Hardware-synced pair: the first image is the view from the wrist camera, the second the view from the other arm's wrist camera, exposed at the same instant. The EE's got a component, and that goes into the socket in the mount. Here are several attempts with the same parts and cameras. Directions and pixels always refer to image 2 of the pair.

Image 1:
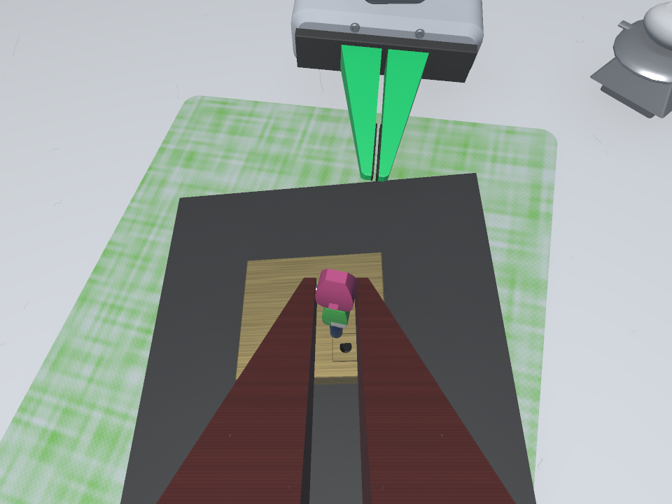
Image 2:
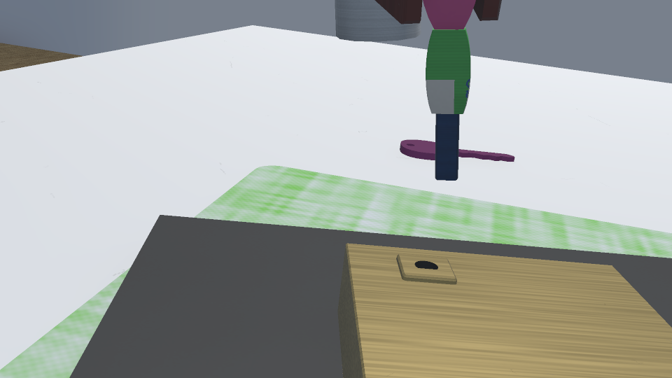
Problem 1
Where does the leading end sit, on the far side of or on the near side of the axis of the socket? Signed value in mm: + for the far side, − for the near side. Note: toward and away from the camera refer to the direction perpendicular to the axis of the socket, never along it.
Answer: -0.4
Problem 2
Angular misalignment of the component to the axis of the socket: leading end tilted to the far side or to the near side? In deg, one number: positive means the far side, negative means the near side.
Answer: +3
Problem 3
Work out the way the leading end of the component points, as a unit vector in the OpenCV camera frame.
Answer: [0.04, 0.94, 0.33]

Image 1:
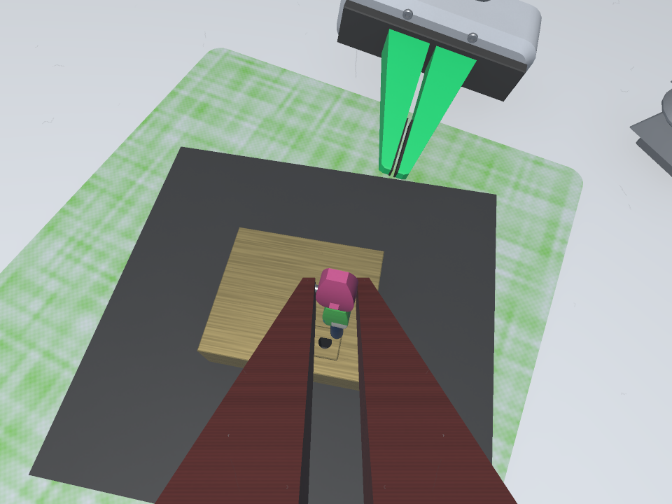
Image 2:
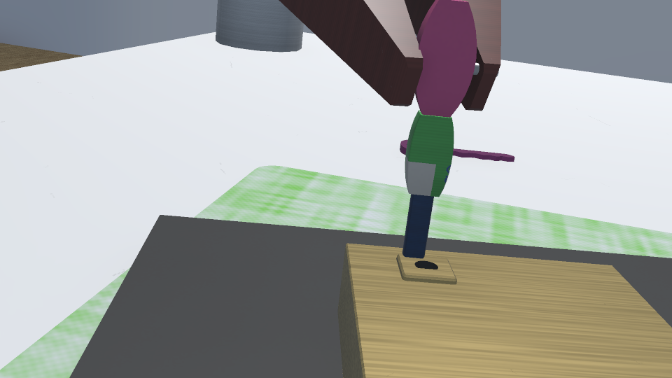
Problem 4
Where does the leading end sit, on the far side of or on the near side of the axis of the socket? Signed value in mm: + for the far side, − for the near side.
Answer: -3.8
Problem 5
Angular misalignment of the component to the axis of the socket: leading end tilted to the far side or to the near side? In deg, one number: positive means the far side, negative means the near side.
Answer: 0
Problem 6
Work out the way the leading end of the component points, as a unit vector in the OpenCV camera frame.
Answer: [-0.11, 0.94, 0.32]

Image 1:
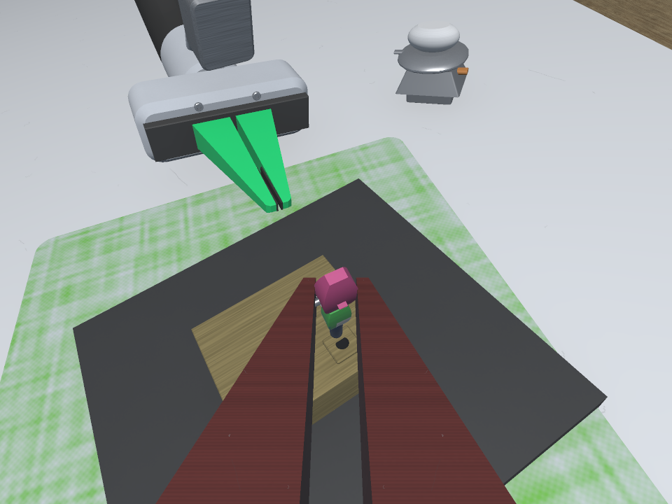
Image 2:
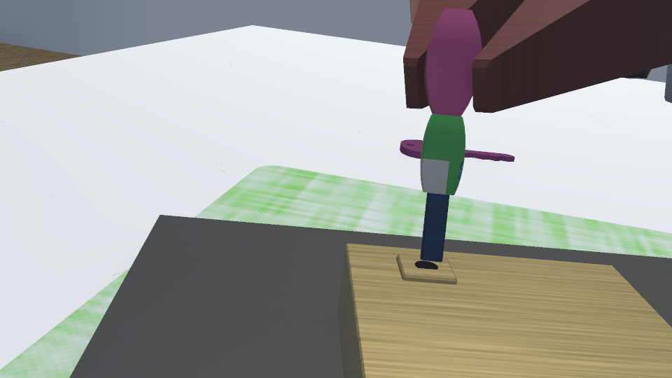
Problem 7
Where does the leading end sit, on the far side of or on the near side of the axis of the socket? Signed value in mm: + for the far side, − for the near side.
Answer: -3.4
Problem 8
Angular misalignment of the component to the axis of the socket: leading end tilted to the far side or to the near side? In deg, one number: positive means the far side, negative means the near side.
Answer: -16
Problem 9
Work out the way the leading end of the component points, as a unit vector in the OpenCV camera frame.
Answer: [-0.10, 0.99, 0.04]

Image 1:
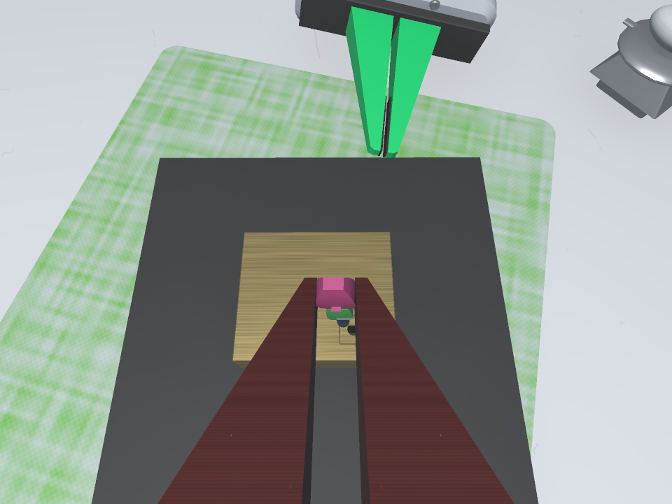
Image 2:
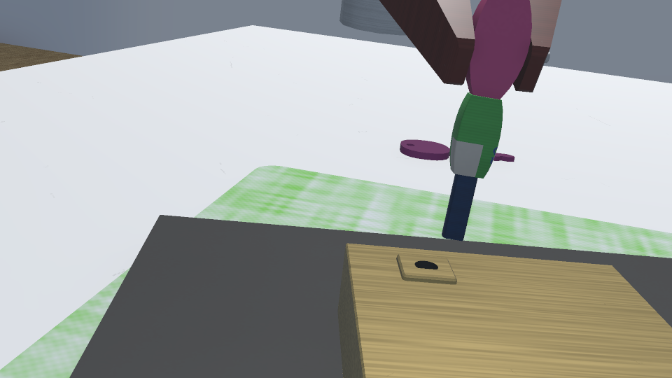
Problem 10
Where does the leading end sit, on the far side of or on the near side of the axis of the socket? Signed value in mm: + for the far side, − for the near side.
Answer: -0.2
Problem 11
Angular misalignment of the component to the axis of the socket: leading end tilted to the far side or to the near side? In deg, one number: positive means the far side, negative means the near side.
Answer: -4
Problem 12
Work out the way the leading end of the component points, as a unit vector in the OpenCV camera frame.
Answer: [-0.17, 0.95, 0.26]
